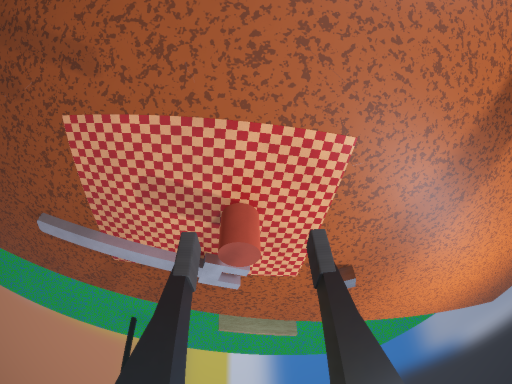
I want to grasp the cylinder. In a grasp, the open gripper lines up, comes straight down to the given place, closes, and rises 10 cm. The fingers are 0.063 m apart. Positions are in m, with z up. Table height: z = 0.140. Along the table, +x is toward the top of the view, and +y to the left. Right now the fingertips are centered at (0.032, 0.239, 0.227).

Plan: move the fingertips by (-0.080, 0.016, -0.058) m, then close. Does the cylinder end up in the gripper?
Yes

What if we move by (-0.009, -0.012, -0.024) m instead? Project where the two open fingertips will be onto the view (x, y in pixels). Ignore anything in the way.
(223, 221) and (316, 219)

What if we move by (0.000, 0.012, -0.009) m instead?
(182, 229) and (286, 228)

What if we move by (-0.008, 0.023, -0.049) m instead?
(180, 196) and (263, 194)

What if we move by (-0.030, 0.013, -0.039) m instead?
(196, 226) and (277, 224)
